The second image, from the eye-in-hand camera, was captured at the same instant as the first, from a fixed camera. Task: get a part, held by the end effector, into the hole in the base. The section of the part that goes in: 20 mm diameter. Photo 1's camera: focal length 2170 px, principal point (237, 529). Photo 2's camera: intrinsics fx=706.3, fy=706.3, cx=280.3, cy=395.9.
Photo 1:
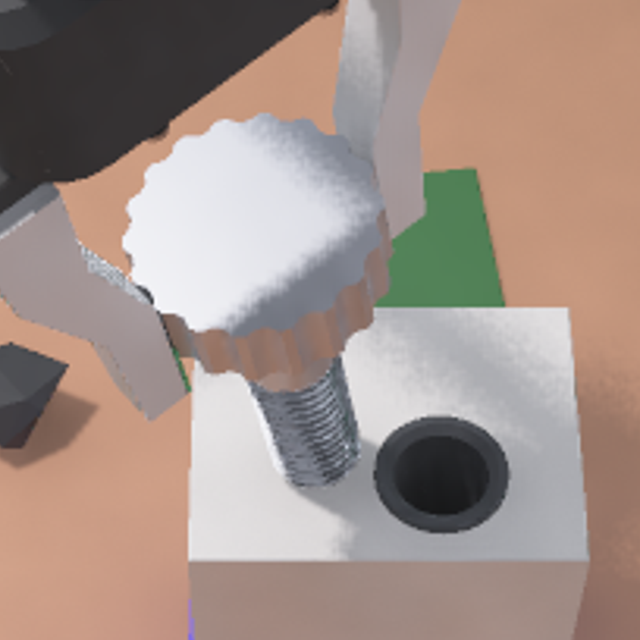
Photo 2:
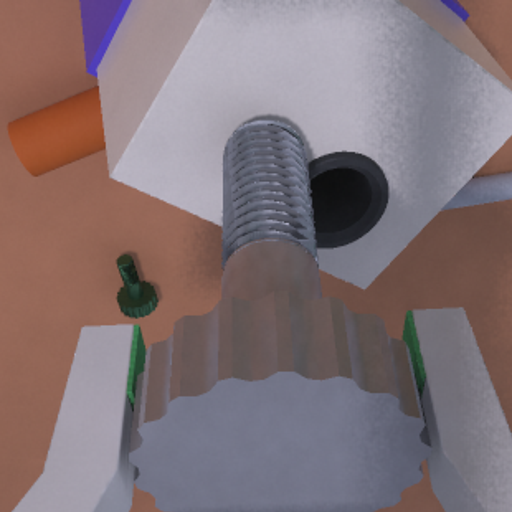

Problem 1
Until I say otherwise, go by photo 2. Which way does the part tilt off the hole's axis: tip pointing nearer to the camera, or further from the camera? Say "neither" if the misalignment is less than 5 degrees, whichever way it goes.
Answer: neither

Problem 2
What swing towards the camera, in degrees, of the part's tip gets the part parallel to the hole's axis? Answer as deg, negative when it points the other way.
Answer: 4

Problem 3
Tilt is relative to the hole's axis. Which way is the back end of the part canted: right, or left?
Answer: It's canted left.

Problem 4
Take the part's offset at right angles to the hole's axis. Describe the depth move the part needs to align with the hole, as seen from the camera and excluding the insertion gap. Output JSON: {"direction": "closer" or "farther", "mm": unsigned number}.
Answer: {"direction": "farther", "mm": 25}

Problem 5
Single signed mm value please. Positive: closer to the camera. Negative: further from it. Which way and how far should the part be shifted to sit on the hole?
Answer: -25
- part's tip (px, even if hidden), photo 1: (316, 450)
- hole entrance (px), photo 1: (441, 470)
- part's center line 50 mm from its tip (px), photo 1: (283, 331)
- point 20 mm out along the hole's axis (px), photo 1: (447, 417)
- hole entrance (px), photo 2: (336, 206)
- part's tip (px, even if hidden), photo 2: (264, 155)
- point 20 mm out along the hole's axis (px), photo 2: (357, 255)
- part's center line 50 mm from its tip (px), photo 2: (272, 302)
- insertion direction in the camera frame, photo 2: [-0.21, -0.77, 0.60]
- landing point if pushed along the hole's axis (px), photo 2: (263, 151)
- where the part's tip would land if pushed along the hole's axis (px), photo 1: (316, 454)

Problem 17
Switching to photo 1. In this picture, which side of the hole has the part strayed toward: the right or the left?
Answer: It has strayed toward the left.
